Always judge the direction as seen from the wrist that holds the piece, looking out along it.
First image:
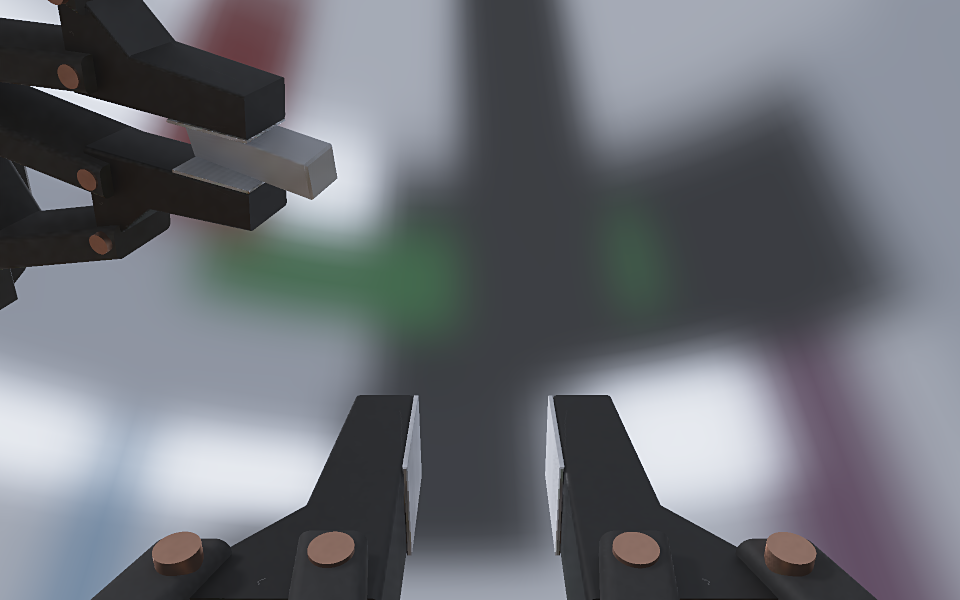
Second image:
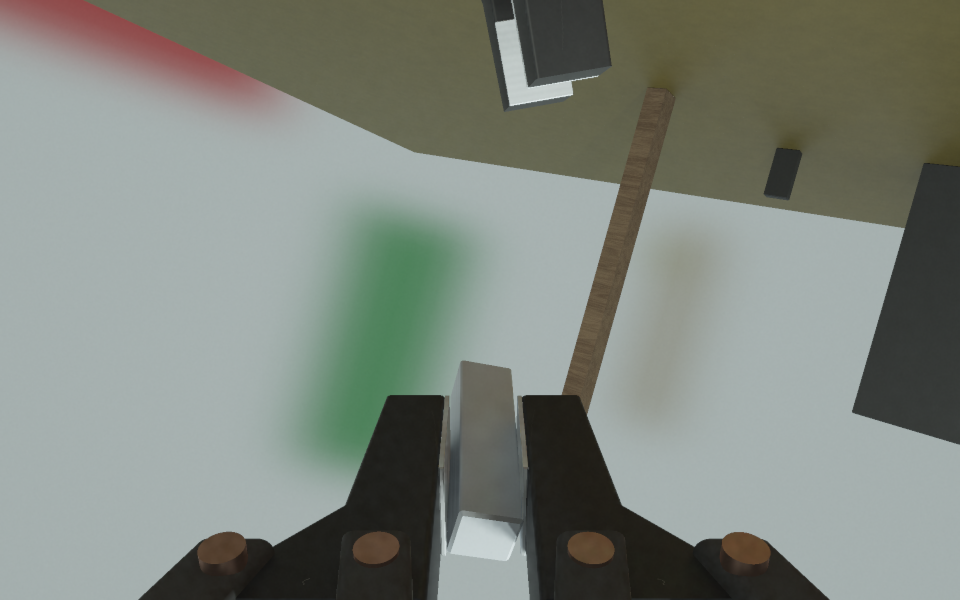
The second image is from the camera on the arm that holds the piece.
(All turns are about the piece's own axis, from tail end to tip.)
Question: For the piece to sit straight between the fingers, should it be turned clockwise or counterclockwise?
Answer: counterclockwise

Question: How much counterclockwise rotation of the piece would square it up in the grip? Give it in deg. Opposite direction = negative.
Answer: 13
